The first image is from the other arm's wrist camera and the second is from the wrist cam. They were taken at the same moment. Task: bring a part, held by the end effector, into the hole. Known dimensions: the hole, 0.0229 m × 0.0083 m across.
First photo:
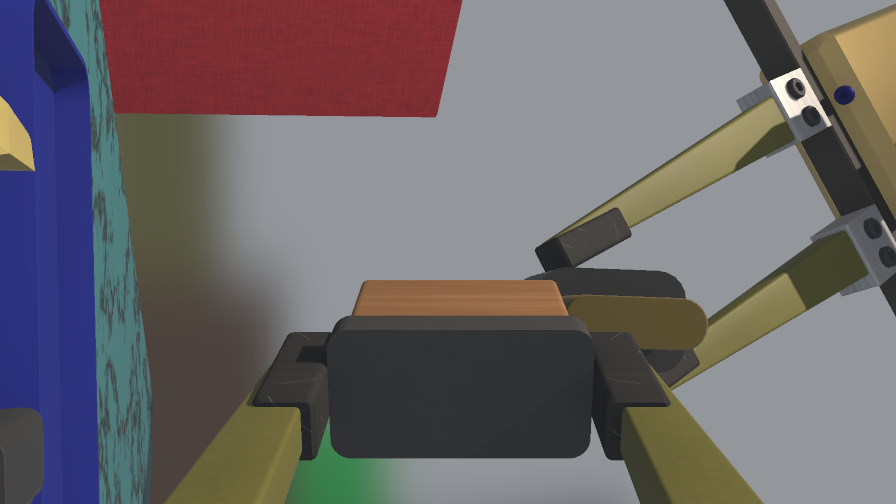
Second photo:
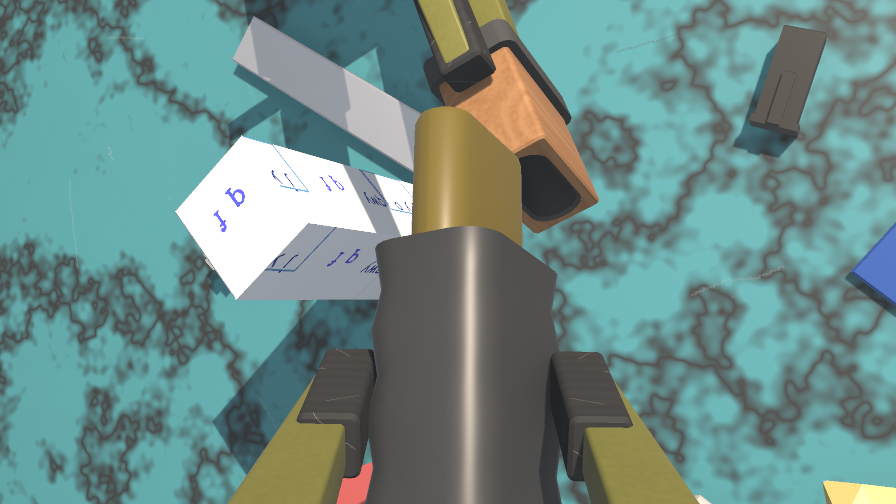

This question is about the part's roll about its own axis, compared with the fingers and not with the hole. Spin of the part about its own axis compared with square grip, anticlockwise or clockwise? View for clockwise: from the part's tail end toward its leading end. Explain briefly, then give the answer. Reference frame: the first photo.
Across its leading end, its midline runs from [635, 348] to [636, 297]
Square in the fingers, that would run from [647, 345] to [624, 300]
So it's rolled about 29° anticlockwise
Answer: anticlockwise
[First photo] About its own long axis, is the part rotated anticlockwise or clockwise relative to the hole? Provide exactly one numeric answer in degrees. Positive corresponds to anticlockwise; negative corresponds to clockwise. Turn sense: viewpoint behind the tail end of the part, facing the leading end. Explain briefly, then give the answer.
Across its leading end, its midline runs from [635, 348] to [636, 297]
Matched to the hole, that would run from [636, 348] to [635, 297]
So it's rolled about 2° anticlockwise
Answer: 2
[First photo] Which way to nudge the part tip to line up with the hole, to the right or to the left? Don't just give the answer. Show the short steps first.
Leading end at [635, 322], hole at [459, 323]
Gap along the axis ≈ 3.3 mm
Pushed straight in, it lands at [640, 330]
Its miss has a component of 170.9 px to the right
Scale that way ≈ 6.87 px/mm
Offset = 170.9 / 6.87 = 24.9 mm
Answer: left
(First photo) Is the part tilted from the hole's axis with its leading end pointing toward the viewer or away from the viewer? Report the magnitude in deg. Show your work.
Leading end at [635, 322]
50 mm back along its center line: [580, 316]
If it were straight, that would be at [584, 237]
The difference has a component of 69.6 px away from the viewer
At about 4.52 px/mm, that's 69.6 / 4.52 = 15.4 mm
Its tail end leans asin(15.4 / 50) = 18° that way, so its leading end points toward the viewer
Answer: toward, 18°
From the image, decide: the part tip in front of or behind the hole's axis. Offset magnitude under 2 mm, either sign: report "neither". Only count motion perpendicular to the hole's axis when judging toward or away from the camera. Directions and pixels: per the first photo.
behind
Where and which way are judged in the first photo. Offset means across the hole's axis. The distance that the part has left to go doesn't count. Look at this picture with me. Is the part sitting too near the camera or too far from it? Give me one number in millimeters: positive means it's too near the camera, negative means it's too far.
-9.4 mm
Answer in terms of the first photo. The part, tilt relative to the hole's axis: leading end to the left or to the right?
right
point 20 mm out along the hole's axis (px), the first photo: [458, 281]
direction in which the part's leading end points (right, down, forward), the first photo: [0.01, -0.07, -1.00]
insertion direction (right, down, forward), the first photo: [0.00, 0.26, -0.97]
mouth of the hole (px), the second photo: [540, 190]
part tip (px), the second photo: [470, 141]
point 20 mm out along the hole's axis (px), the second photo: [581, 292]
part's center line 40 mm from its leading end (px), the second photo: [469, 431]
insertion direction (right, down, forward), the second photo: [-0.27, -0.83, 0.48]
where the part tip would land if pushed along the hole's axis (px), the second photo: [464, 123]
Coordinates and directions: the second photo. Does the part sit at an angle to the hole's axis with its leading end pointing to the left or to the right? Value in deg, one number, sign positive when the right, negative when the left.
18
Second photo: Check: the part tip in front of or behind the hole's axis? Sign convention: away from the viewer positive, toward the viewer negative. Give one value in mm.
-25.6
